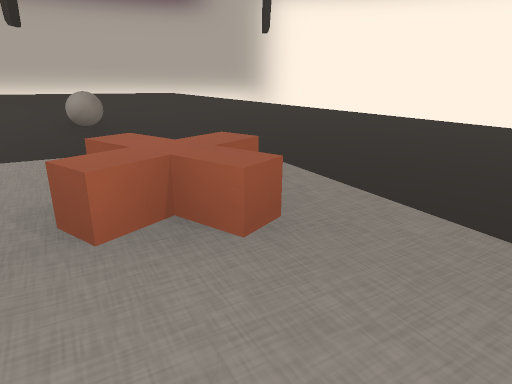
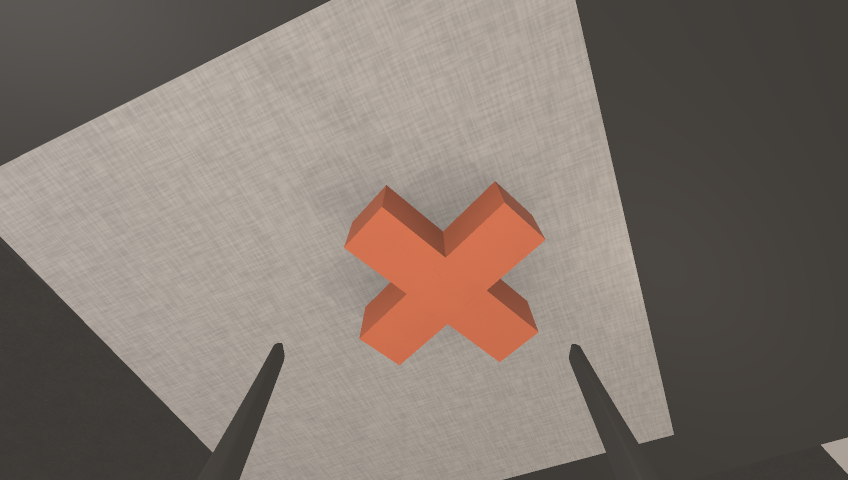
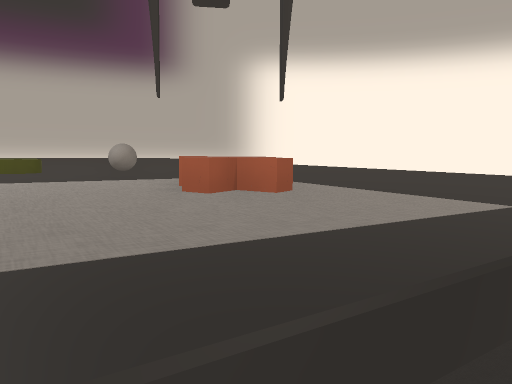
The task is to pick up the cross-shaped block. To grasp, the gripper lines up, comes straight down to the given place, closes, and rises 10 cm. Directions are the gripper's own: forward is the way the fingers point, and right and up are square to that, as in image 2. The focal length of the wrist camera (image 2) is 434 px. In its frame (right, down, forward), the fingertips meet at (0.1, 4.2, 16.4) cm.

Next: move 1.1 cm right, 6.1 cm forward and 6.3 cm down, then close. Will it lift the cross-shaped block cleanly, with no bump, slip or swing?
No.

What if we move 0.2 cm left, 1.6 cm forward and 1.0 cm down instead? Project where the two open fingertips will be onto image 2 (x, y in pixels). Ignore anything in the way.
(292, 341) and (549, 342)

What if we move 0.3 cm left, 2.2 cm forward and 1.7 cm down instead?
(297, 345) and (542, 346)

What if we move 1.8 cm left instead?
(235, 349) and (522, 350)
